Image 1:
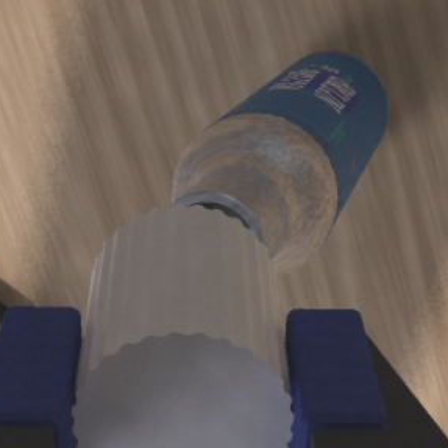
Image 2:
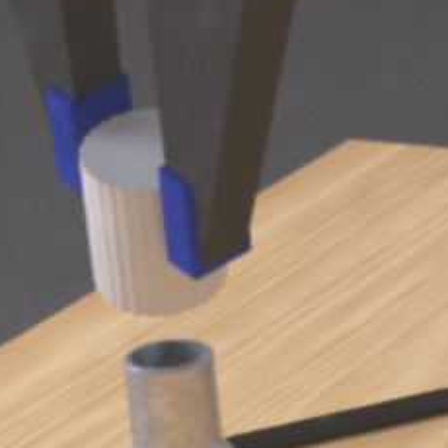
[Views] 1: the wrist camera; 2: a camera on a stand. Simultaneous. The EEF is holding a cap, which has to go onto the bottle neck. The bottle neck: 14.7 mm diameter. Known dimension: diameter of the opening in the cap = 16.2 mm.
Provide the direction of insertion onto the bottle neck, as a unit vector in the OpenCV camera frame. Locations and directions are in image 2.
[0.11, 0.93, 0.36]
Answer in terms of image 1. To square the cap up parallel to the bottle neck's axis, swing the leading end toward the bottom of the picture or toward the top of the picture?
down
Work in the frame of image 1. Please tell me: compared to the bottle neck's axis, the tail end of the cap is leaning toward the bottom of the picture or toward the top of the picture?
down
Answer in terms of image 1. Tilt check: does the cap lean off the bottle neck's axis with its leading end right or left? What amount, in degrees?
16° left
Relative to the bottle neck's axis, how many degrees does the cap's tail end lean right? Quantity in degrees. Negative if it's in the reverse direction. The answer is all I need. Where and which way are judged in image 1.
16
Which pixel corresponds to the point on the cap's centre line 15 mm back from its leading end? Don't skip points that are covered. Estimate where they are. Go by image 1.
(183, 363)
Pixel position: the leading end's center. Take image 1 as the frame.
(184, 286)
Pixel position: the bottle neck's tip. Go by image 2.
(168, 354)
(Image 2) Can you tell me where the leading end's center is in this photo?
(161, 274)
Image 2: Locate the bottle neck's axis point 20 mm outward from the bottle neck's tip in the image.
(155, 236)
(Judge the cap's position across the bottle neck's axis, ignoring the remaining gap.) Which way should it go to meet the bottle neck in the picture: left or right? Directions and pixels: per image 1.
Left
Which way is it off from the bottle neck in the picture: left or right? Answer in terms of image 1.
Right
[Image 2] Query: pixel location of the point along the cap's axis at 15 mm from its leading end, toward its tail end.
(153, 199)
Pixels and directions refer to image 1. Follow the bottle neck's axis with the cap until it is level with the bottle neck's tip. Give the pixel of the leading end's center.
(215, 249)
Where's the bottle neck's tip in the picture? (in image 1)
(209, 248)
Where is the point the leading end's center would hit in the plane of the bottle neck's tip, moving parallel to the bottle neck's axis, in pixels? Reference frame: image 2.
(170, 355)
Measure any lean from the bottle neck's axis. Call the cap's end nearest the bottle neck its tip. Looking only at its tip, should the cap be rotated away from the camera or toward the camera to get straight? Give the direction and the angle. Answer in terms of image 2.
Toward the camera, 20°
